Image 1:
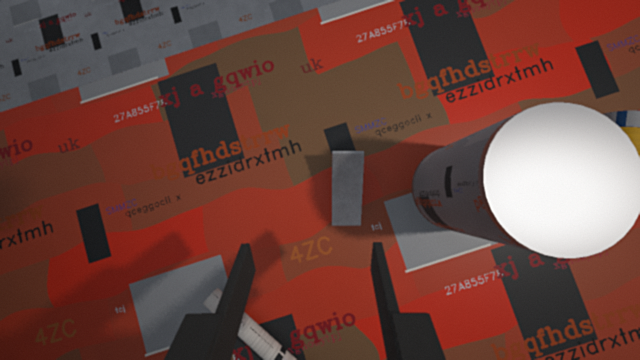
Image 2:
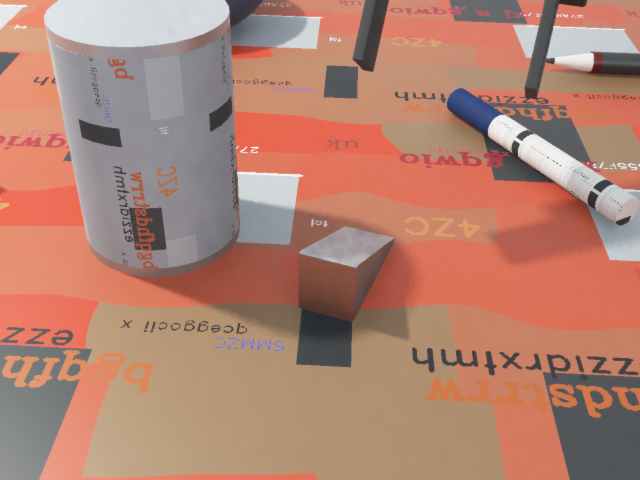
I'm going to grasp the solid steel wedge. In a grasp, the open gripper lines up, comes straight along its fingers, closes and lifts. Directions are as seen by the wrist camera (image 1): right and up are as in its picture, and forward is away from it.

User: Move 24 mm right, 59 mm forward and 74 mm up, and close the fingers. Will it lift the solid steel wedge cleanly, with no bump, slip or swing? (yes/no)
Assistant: yes

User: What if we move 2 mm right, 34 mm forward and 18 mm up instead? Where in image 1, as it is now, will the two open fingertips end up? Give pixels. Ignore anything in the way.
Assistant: (268, 218) and (365, 216)

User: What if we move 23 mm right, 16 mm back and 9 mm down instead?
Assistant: (289, 284) and (422, 283)

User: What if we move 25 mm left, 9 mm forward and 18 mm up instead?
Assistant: (216, 224) and (327, 222)

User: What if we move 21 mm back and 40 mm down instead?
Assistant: (242, 350) and (379, 351)
